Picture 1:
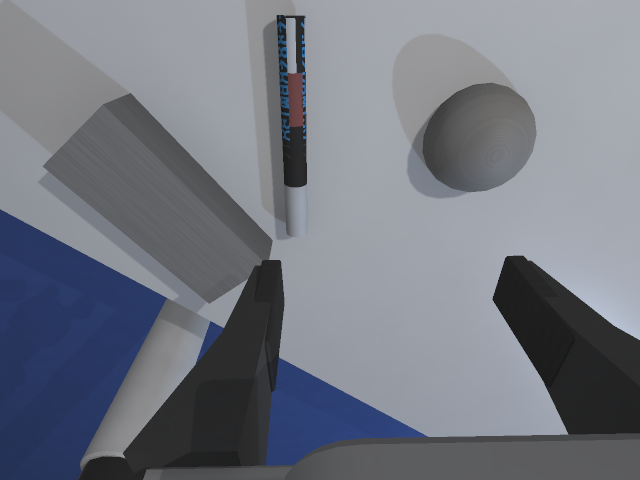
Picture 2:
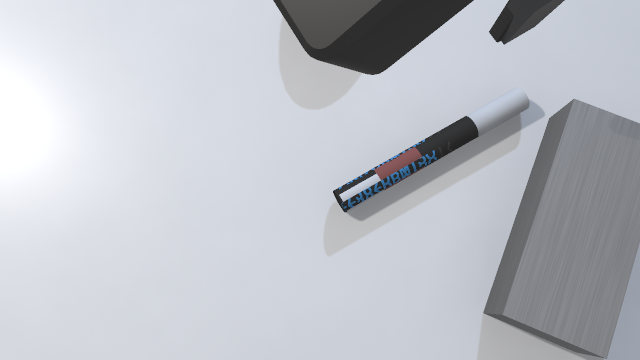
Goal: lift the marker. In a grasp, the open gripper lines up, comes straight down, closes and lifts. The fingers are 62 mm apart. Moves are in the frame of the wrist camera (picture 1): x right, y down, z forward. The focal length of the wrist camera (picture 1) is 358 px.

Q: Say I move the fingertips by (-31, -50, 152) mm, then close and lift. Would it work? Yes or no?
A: Yes

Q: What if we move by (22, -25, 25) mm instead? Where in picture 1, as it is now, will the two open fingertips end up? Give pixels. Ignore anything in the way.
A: (351, 204) and (524, 201)

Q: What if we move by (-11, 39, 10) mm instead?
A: (251, 401) and (447, 398)

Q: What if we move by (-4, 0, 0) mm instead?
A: (269, 281) and (483, 277)

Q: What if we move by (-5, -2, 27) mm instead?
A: (278, 268) and (448, 265)

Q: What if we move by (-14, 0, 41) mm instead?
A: (259, 270) and (413, 267)

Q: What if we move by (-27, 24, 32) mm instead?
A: (219, 337) and (384, 334)

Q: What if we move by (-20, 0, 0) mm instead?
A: (213, 282) and (428, 278)

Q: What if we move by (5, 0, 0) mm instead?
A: (299, 282) and (514, 278)
